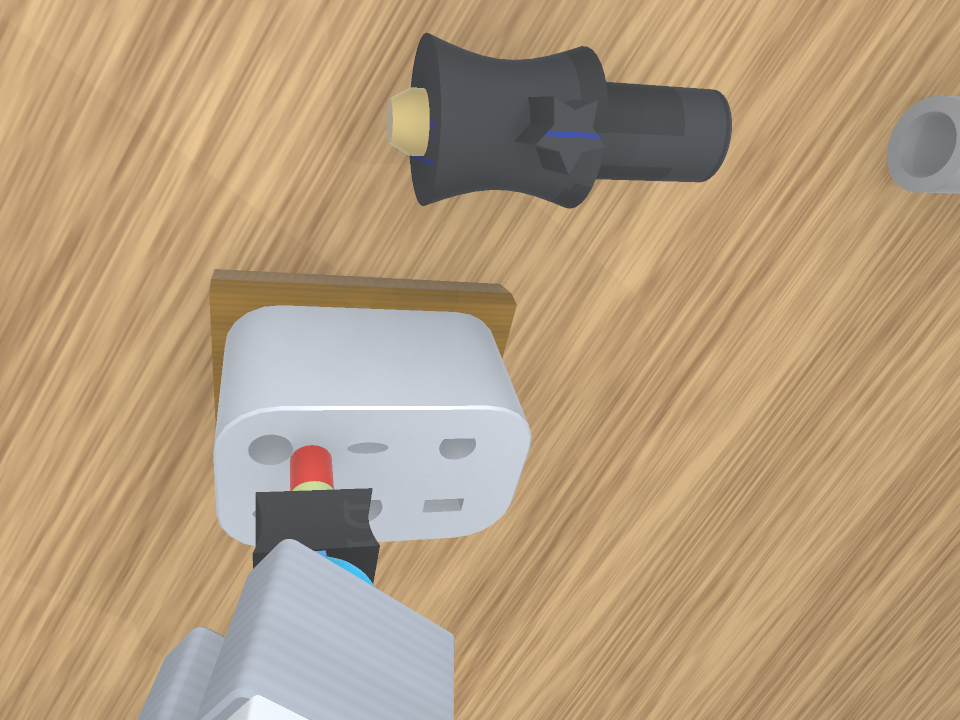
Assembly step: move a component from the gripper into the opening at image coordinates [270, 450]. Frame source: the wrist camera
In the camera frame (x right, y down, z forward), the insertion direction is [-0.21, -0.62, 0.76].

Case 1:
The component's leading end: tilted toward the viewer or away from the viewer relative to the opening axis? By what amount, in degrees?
1° toward
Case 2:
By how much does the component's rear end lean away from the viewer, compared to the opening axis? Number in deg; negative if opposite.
1
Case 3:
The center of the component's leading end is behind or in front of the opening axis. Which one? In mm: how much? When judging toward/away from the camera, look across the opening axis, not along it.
1.8 mm behind
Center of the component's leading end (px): (310, 458)
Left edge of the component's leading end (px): (289, 459)
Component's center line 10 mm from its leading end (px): (312, 507)
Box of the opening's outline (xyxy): [248, 434, 292, 464]
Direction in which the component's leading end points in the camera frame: [-0.21, -0.63, 0.75]
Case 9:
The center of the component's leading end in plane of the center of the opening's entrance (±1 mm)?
Yes
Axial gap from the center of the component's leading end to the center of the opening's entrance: 0.6 mm
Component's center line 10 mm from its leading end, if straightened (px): (313, 506)
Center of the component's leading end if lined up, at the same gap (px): (270, 452)
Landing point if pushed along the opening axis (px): (310, 456)
